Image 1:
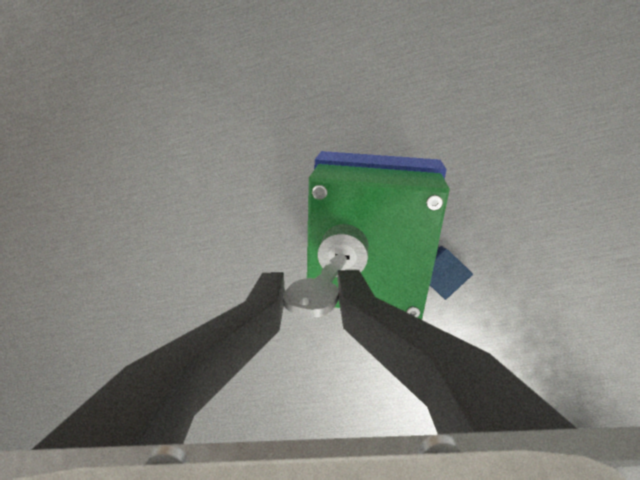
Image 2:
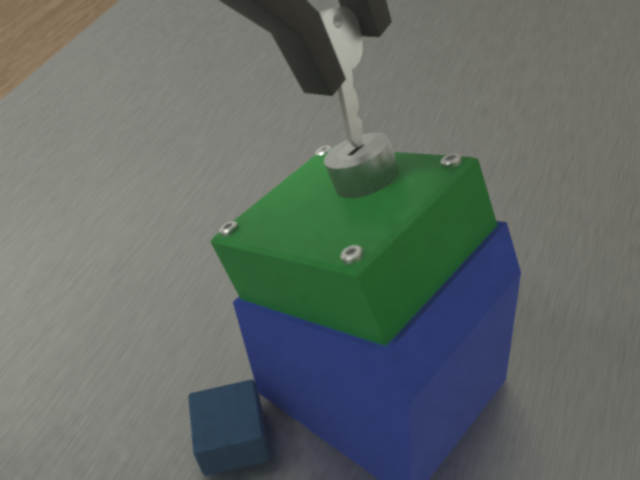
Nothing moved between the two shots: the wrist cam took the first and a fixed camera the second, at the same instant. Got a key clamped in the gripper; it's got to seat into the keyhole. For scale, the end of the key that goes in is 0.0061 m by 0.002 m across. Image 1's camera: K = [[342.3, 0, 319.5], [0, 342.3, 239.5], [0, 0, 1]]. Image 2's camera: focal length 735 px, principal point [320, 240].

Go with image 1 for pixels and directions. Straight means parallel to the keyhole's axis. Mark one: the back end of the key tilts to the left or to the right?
left

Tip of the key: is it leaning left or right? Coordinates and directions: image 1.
Right.

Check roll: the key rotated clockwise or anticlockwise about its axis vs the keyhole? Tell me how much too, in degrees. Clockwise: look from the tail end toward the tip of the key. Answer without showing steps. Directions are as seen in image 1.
Anticlockwise, 3 deg

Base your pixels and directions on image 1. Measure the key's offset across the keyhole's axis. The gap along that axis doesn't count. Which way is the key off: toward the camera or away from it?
Toward the camera, 1.3 mm.
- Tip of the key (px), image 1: [341, 255]
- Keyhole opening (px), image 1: [342, 256]
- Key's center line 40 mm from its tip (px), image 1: [301, 309]
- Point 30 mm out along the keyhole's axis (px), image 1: [332, 297]
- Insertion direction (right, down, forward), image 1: [0.17, -0.43, 0.89]
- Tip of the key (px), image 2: [357, 146]
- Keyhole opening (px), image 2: [356, 150]
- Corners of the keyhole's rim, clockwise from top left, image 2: [346, 155], [359, 144], [365, 144], [352, 155]
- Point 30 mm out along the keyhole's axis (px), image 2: [322, 61]
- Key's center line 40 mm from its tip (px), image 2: [332, 13]
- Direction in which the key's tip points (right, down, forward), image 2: [0.20, 0.91, 0.35]
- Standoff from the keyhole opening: 1.4 mm
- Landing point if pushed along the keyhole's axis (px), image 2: [359, 150]
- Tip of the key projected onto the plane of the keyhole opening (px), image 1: [342, 254]

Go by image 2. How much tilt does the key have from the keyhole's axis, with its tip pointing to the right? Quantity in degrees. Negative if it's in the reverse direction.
-10
